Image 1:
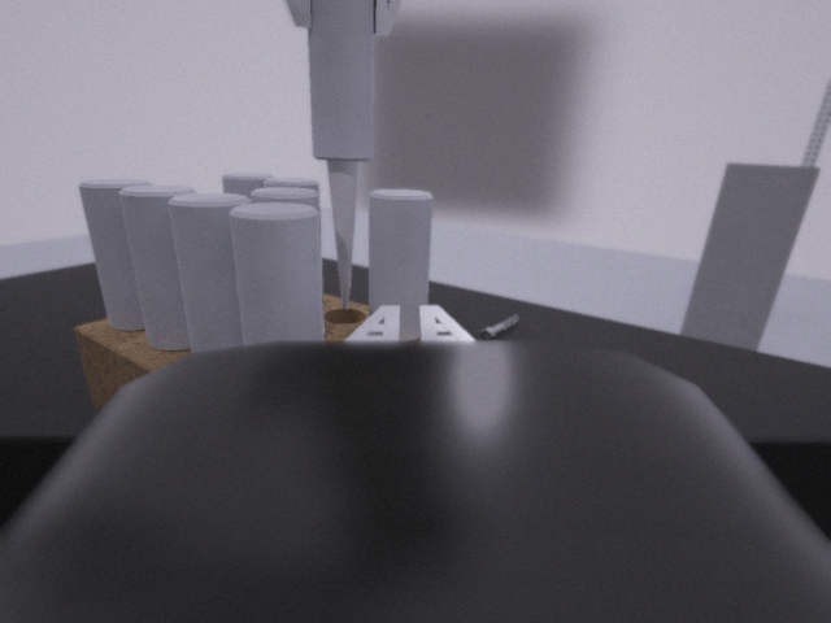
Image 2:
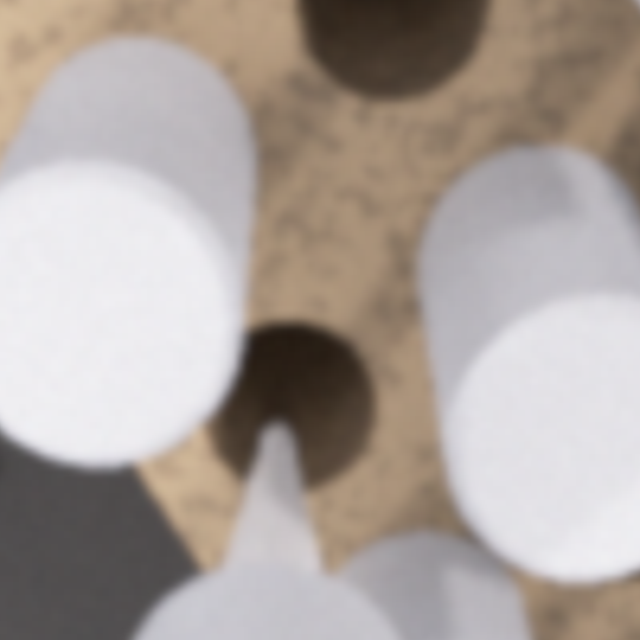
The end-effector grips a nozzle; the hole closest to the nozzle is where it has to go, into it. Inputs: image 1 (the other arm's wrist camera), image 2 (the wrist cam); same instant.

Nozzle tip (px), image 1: (345, 308)
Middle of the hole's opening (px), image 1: (344, 316)
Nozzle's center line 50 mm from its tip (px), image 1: (343, 164)
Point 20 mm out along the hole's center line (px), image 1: (343, 262)
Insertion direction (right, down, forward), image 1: [-0.03, 0.92, 0.38]
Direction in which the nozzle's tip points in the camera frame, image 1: [-0.03, 0.92, 0.38]
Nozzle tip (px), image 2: (277, 437)
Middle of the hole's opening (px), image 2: (288, 408)
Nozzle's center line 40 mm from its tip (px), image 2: (270, 624)
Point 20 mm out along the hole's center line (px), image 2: (286, 489)
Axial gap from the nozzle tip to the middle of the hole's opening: 2.3 mm
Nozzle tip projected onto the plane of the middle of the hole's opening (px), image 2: (277, 428)
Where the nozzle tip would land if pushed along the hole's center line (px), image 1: (345, 314)

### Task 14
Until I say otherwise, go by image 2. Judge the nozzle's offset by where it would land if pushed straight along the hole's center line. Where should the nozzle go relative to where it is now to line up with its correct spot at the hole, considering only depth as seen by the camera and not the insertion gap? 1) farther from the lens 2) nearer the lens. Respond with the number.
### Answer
2

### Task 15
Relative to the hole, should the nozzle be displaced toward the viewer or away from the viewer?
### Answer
Toward the viewer

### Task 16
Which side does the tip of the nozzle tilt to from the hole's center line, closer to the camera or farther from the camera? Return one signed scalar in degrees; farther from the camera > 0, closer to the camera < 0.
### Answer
0.0

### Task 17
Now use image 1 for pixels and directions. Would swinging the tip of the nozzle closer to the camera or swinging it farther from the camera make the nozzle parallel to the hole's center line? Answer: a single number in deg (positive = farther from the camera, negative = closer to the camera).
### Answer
0.0

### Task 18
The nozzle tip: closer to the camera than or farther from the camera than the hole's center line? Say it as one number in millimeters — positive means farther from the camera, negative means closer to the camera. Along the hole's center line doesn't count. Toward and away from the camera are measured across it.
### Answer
2.0

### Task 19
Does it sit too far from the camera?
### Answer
Yes.
